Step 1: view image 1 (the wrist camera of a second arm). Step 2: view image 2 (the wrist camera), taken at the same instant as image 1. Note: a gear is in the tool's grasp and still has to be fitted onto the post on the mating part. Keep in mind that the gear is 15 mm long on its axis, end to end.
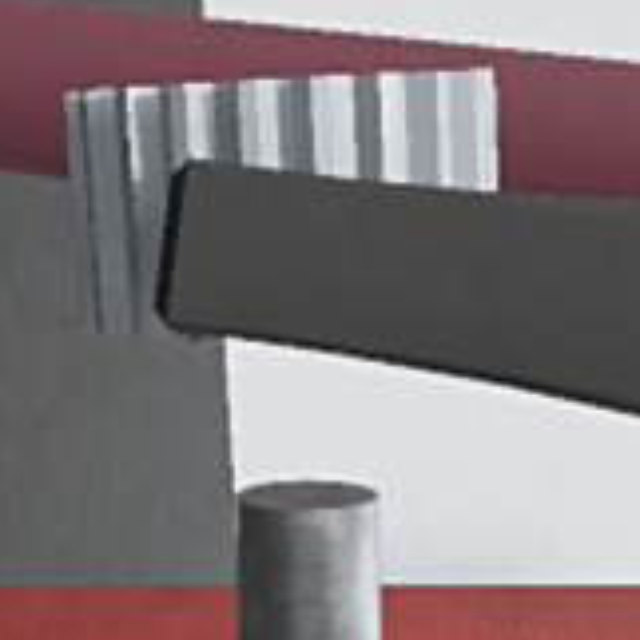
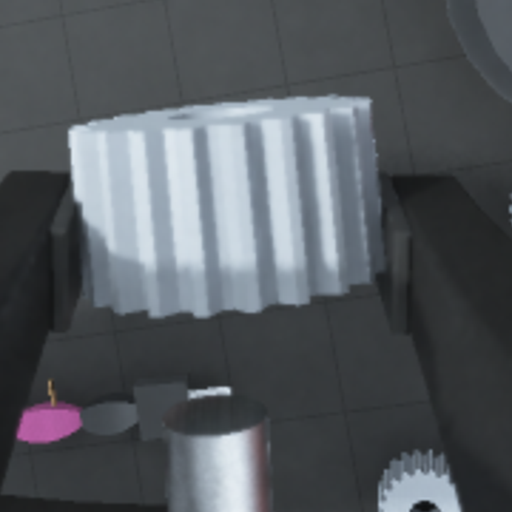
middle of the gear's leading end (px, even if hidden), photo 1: (290, 308)
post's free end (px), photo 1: (307, 494)
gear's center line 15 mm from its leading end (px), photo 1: (278, 86)
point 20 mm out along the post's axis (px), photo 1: (307, 199)
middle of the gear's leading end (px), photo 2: (236, 275)
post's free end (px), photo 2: (215, 414)
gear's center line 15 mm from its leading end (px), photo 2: (220, 116)
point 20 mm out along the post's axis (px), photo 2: (202, 200)
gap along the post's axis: 12.5 mm
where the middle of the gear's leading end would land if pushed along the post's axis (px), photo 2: (244, 408)
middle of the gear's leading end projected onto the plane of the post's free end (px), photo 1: (291, 486)
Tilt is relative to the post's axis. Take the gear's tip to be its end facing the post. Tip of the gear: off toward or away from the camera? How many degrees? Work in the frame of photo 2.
Toward, 3°
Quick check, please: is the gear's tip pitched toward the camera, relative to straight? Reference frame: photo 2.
Yes
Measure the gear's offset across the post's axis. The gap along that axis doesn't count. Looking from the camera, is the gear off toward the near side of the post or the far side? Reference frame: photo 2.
Far side
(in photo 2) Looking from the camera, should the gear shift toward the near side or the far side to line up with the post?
Near side
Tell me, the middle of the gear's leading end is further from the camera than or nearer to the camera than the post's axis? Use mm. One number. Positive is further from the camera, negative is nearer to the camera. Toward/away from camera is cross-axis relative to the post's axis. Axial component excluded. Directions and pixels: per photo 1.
2.7
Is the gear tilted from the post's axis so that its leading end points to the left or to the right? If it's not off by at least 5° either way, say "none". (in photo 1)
none
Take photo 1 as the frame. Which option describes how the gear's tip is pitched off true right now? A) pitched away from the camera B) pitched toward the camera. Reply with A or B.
A
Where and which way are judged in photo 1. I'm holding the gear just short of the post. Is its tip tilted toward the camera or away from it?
Away from the camera.
